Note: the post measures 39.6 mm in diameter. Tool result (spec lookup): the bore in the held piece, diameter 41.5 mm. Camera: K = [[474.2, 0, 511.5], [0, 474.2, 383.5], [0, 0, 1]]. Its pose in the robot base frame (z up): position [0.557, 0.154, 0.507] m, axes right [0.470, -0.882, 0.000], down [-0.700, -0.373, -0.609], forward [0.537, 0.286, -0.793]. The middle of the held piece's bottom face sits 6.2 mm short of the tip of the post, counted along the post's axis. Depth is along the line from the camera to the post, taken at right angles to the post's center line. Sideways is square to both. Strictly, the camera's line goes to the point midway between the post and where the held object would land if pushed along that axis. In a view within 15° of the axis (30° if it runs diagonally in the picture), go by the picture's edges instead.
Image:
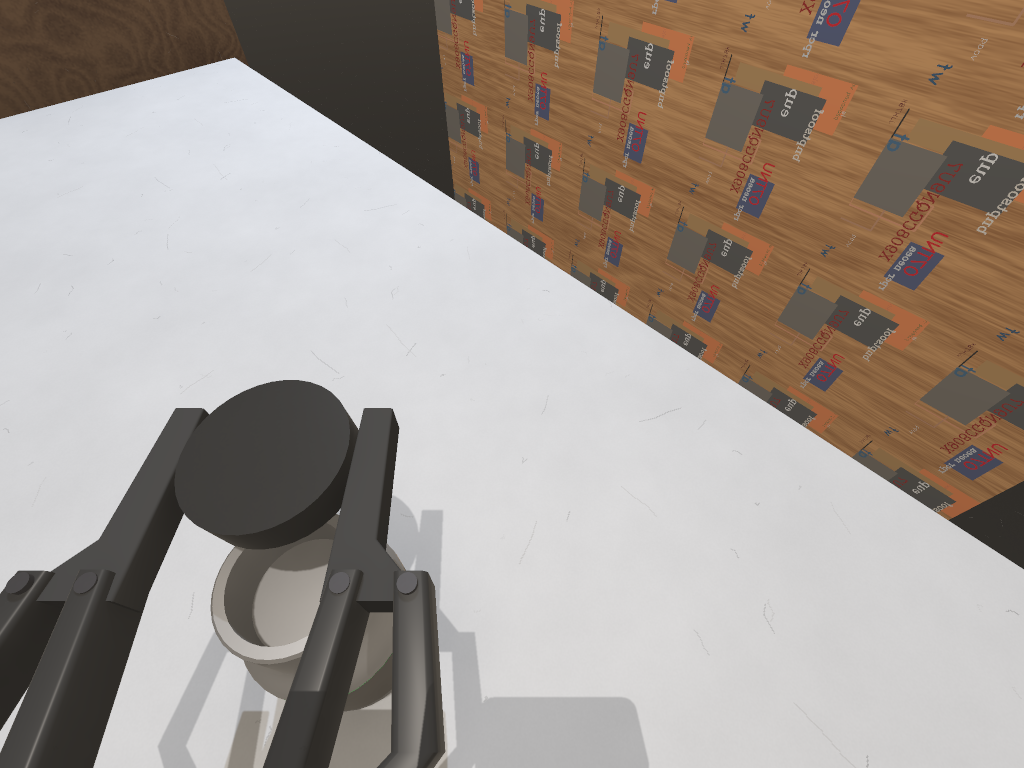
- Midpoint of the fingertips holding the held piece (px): (290, 418)

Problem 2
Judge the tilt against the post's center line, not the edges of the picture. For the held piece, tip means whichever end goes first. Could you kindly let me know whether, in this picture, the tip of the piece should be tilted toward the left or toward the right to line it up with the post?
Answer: The tip should be tilted toward the left.

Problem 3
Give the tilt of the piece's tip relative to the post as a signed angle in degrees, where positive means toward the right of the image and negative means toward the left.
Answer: +4°
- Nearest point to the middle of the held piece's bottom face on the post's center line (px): (280, 570)
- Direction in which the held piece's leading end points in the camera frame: [0.06, 0.58, 0.81]
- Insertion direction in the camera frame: [0.00, 0.61, 0.79]
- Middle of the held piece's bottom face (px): (284, 468)

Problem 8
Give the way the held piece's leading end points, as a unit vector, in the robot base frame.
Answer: [0.06, -0.04, -1.00]

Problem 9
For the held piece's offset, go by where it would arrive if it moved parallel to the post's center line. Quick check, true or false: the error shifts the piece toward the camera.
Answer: False

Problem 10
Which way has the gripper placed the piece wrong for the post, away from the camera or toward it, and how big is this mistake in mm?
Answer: Away from the camera, 23.5 mm.
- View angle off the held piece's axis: 38 degrees
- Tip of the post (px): (289, 577)

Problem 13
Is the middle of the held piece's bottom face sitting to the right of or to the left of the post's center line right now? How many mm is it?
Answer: Right, 17.9 mm

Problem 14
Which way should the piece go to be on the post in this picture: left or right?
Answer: left

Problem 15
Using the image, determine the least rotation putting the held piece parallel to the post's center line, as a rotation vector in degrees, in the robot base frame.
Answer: [2, 4, 0]
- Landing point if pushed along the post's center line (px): (292, 478)

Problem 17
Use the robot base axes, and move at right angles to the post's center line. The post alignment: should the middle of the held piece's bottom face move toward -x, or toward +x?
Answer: -x

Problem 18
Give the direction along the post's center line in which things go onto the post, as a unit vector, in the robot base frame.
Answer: [0.00, 0.00, -1.00]

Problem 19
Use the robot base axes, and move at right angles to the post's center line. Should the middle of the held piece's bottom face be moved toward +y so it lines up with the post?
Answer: No
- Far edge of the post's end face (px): (248, 533)
